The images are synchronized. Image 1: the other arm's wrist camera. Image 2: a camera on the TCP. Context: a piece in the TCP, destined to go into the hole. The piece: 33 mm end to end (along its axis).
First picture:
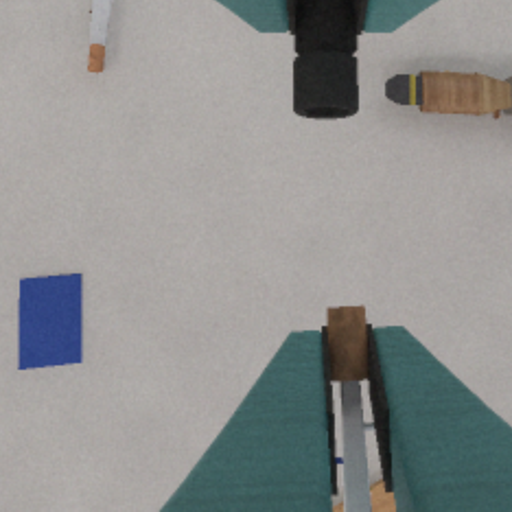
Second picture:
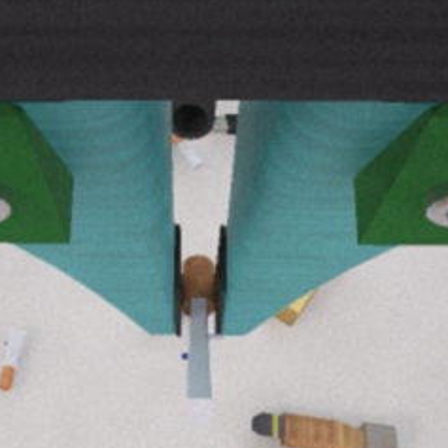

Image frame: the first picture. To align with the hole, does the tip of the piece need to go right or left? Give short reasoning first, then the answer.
Tip at (345, 306), hole at (326, 112)
Gap along the axis ≈ 28.4 mm
Pushed straight in, it lands at (343, 128)
Its miss has a component of 17.3 px right
Scale that way ≈ 6.08 px/mm
Offset = 17.3 / 6.08 = 2.8 mm
Answer: Left
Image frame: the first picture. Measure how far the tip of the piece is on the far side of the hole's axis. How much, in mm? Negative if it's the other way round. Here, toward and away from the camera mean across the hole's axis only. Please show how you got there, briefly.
The first picture: tip at (345, 306), hole at (326, 112)
The second picture: tip at (198, 265), hole at (189, 120)
Let g be the gap along the axis, d the offset away from the first picture's camera, and s the offset to the right in the first picture
s ≈ 2.9 mm
In the first picture it looks 30.5 mm out along the axis: 0.98 g + 0.22 d = 30.5
In the second picture it looks 26.4 mm out along the axis: 0.58 g + 0.81 d - 0.08 s = 26.4
Solving: g = 28.3 mm, d = 12.6 mm
Answer: 12.6
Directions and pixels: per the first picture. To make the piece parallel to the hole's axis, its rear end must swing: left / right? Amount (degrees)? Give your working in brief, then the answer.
Tip at (345, 306)
20 mm back along its center line: (354, 448)
If it were straight, that would be at (347, 449)
The difference has a component of 6.4 px right
At about 6.66 px/mm, that's 6.4 / 6.66 = 1.0 mm
Its rear end leans asin(1.0 / 20) = 3° that way, so its tip points left
Answer: Left, 3°
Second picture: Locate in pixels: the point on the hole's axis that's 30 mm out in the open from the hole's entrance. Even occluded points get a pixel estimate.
(180, 222)
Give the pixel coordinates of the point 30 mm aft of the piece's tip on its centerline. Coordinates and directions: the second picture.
(198, 398)
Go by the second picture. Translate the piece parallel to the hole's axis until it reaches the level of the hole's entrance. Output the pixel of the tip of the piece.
(204, 169)
